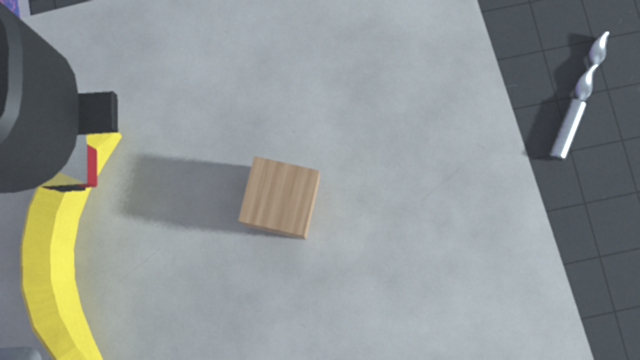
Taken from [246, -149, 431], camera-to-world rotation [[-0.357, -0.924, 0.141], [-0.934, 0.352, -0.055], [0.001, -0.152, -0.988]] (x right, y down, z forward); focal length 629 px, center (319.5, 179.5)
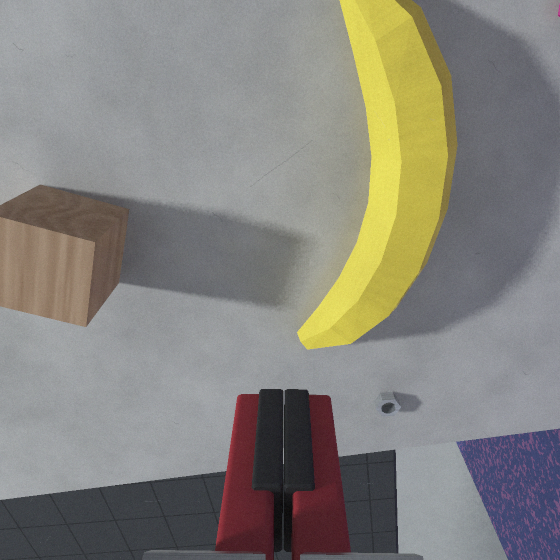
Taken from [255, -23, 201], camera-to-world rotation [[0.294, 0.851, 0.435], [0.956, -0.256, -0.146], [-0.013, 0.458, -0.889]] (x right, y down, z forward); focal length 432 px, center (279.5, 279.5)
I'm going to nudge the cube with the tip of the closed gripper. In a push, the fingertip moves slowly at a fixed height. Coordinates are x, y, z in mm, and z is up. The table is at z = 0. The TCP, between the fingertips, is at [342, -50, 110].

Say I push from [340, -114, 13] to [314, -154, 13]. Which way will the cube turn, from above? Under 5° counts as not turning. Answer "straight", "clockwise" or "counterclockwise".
clockwise
